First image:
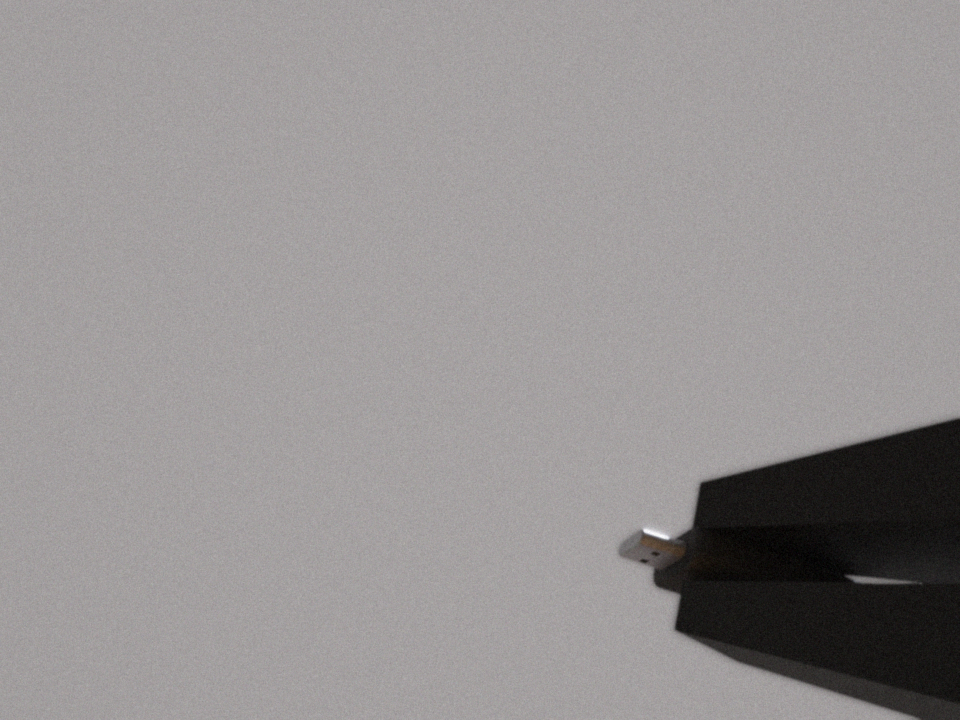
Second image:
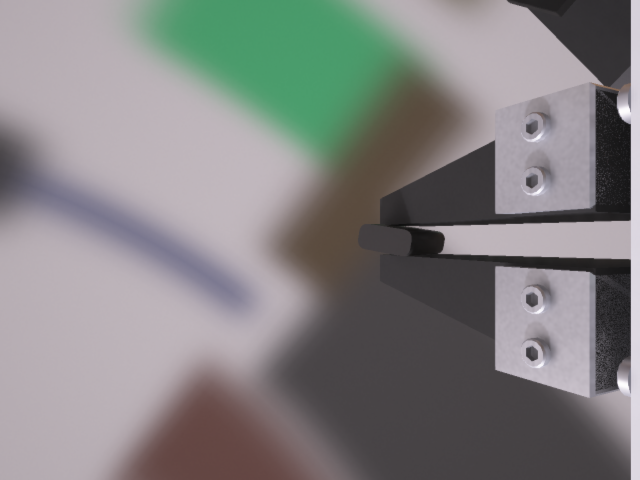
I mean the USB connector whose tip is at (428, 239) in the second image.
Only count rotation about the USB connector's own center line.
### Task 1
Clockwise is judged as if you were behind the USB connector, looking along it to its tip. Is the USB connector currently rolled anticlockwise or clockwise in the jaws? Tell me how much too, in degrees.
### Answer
clockwise, 9°

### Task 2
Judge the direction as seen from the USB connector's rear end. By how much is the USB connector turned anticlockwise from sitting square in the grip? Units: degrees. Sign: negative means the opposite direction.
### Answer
-9

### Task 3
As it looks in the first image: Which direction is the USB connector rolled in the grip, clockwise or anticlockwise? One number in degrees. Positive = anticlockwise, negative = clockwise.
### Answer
9
